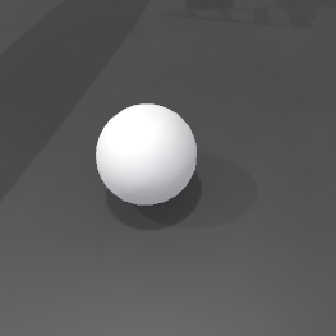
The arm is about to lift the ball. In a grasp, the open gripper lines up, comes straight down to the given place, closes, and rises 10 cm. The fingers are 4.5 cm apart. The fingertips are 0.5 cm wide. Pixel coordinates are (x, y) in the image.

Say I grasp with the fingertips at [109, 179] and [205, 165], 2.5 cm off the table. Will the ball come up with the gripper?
No
